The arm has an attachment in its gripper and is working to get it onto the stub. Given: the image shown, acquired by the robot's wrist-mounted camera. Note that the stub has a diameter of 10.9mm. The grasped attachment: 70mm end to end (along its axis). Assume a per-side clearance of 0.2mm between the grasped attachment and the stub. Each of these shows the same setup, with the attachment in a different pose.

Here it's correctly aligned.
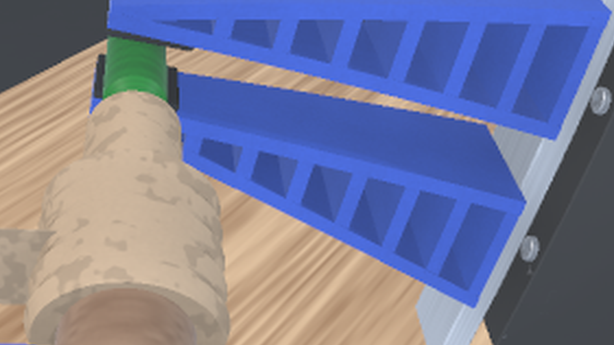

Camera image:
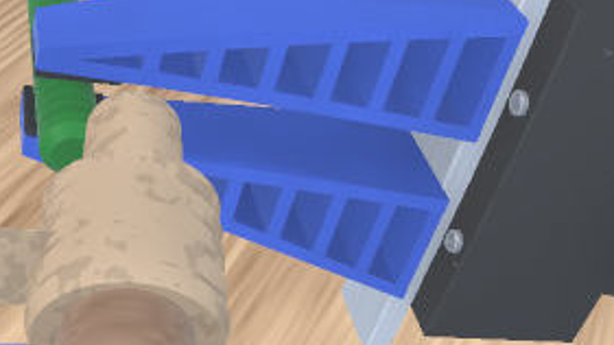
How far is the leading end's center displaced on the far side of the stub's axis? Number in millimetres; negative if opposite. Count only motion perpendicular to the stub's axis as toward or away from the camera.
-6.3

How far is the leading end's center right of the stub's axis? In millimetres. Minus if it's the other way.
+10.4

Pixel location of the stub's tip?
[72, 155]

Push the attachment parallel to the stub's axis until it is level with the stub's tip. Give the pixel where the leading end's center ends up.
[129, 112]

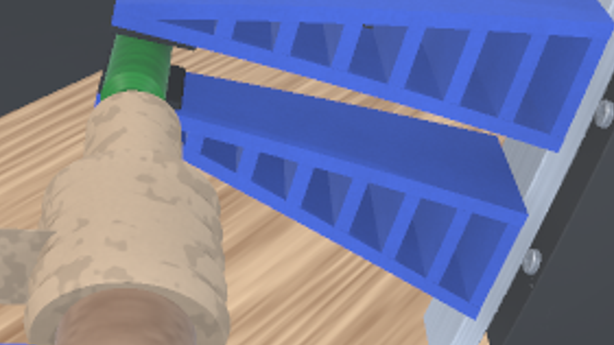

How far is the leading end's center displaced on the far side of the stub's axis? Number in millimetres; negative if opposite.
-1.0

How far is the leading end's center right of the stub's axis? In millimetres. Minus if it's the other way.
+1.2

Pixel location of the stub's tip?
[131, 106]

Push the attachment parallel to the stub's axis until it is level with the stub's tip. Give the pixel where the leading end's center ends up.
[139, 102]

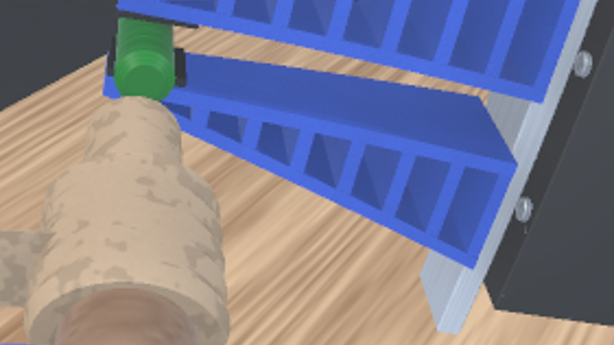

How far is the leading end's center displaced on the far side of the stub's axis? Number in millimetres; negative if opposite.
-0.4

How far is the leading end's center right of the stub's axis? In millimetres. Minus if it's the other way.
-1.6

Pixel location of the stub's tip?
[144, 82]

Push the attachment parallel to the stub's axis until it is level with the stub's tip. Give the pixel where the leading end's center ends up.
[135, 80]

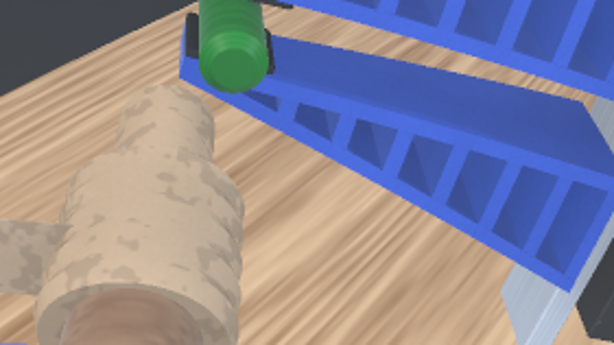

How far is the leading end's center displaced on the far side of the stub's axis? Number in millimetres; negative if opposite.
+9.2

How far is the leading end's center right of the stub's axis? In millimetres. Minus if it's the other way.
-10.2

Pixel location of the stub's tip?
[233, 68]

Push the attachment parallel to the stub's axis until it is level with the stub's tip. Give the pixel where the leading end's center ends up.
[167, 120]

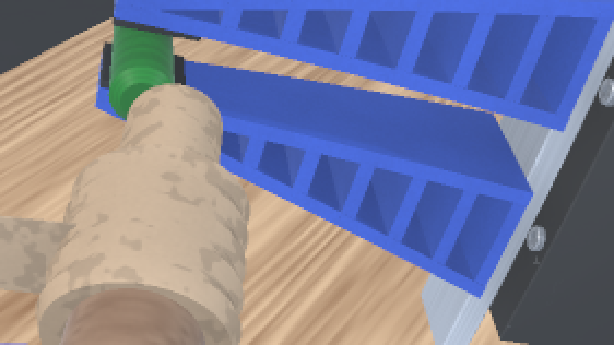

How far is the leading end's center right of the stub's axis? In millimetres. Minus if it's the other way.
+5.3

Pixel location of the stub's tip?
[141, 101]

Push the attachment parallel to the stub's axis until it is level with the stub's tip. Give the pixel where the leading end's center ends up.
[174, 101]

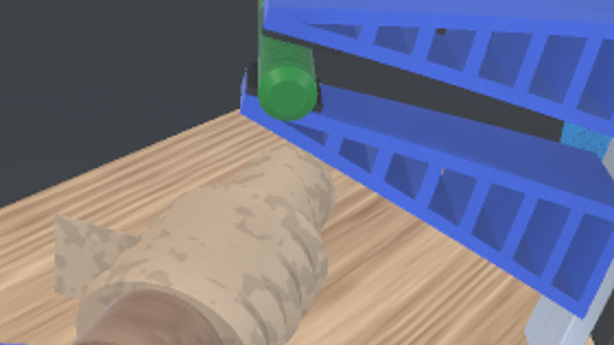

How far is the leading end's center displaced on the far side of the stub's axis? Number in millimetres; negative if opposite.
+4.7

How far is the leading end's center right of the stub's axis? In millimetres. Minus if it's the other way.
-0.2

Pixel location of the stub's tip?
[287, 98]

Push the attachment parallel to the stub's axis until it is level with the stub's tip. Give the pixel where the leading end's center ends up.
[287, 122]

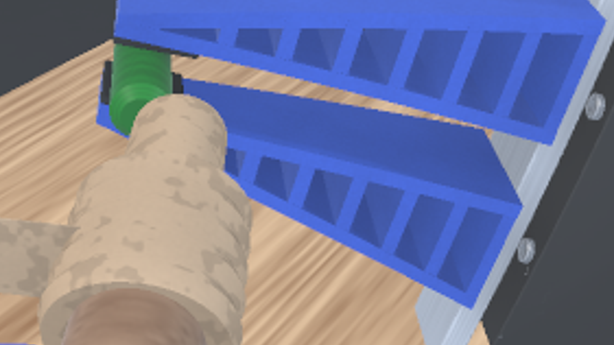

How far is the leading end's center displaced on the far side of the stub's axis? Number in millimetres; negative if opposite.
-2.7

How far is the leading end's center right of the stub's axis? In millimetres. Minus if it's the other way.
+6.2

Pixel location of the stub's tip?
[141, 117]

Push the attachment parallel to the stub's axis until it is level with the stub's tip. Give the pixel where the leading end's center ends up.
[178, 102]
